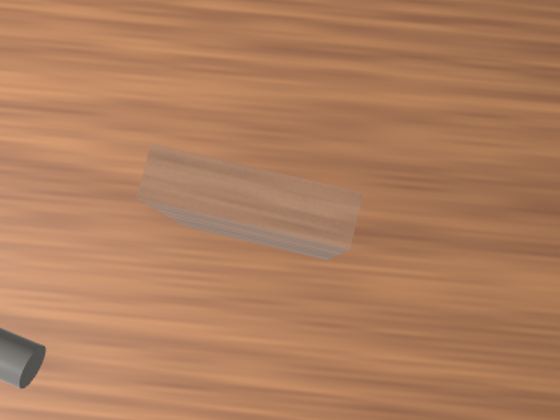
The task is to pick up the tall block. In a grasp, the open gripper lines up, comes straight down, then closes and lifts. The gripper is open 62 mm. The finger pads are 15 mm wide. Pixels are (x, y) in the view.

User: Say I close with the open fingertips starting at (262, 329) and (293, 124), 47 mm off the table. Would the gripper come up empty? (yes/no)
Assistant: no
